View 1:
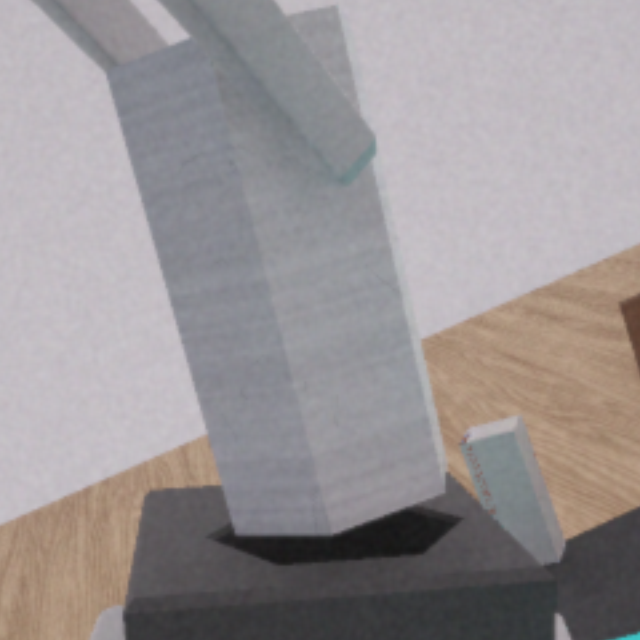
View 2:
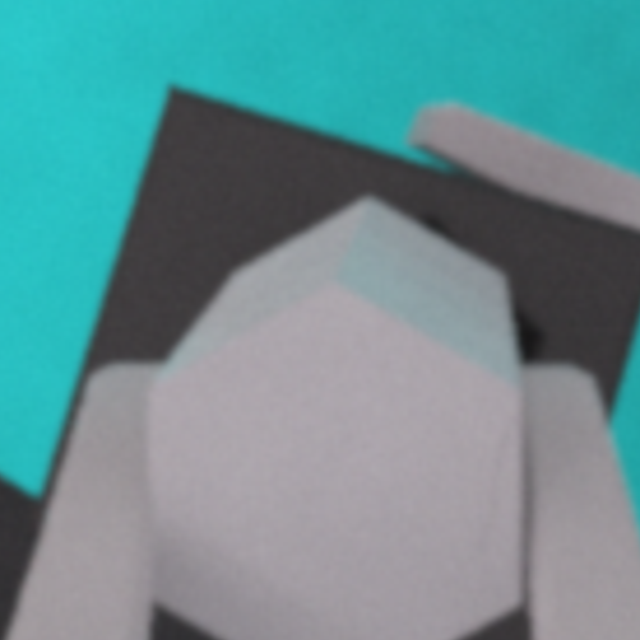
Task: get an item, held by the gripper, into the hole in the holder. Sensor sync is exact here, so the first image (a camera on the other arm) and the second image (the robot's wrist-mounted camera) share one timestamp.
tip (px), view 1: (344, 495)
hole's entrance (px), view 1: (335, 527)
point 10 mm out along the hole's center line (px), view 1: (332, 455)
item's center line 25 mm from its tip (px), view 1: (300, 317)
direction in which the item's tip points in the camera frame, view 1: [0.24, 0.93, 0.29]
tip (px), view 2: (369, 351)
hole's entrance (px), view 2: (385, 373)
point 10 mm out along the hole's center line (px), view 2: (387, 373)
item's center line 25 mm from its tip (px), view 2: (357, 401)
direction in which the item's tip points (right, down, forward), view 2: [0.05, -0.11, 0.99]
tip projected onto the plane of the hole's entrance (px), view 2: (368, 351)
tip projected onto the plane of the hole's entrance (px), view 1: (345, 522)
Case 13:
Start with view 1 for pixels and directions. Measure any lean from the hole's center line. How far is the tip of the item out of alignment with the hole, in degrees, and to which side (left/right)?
11 degrees, right
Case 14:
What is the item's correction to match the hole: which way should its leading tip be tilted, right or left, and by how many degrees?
Left, 11 degrees
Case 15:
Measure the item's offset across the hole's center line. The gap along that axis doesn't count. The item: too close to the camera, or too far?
Too far
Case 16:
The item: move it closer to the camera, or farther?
Closer
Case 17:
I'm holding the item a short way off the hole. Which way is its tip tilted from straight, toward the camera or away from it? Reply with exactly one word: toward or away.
away
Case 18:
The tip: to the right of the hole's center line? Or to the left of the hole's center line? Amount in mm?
1.4 mm right
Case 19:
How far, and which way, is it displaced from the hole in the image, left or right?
1.4 mm right
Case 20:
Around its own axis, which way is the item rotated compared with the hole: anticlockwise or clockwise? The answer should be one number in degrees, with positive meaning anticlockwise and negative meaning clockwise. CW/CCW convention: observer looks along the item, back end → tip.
17
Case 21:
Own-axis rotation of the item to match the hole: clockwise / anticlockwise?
clockwise
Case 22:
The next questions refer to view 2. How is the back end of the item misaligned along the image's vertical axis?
Tilted down
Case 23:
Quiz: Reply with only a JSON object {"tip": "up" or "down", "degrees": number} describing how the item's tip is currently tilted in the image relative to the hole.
{"tip": "up", "degrees": 11}
